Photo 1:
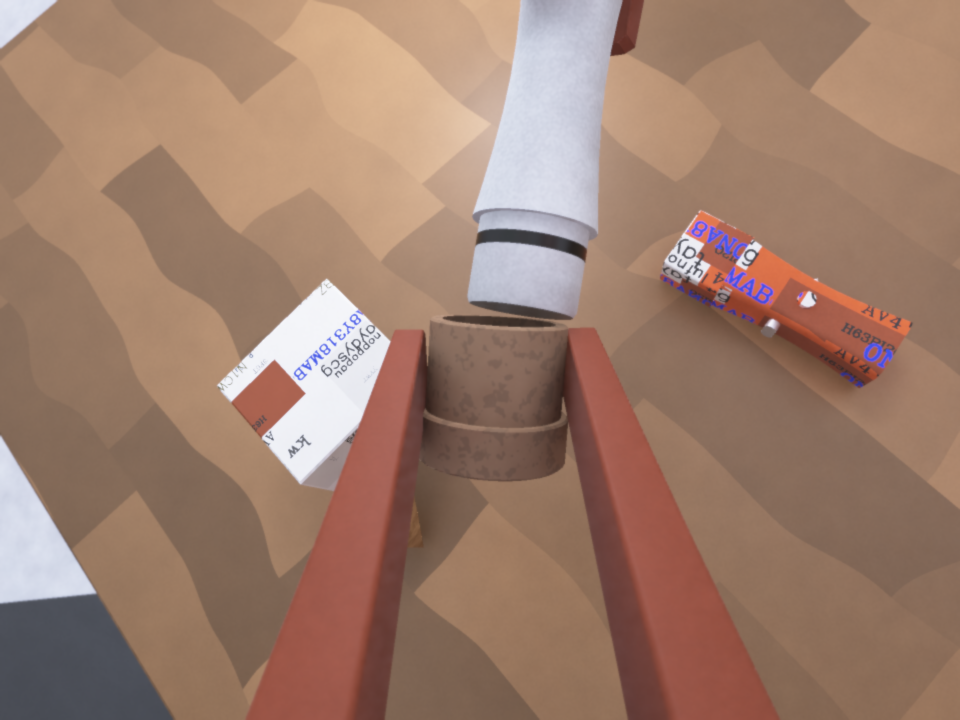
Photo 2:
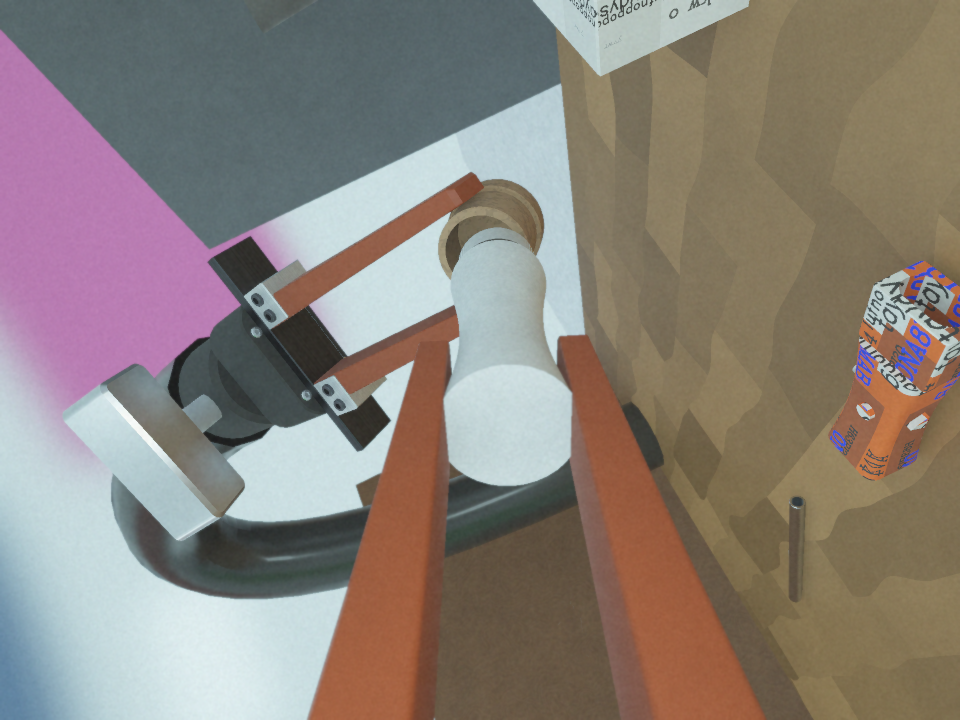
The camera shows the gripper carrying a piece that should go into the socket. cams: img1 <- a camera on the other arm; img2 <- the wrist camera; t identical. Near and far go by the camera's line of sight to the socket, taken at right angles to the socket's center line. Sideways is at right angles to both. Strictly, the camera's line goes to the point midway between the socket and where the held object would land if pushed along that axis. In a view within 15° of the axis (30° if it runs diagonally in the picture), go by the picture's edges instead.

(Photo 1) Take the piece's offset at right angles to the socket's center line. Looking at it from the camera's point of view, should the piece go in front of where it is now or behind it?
front
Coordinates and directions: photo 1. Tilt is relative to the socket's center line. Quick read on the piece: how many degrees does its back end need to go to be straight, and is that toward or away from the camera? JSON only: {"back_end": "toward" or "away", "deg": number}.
{"back_end": "toward", "deg": 9}
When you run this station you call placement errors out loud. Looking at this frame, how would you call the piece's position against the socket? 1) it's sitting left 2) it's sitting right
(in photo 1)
2
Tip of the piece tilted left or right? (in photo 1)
Left
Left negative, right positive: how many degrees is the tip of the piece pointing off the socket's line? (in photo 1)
-5°
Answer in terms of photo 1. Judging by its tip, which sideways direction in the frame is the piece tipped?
Left
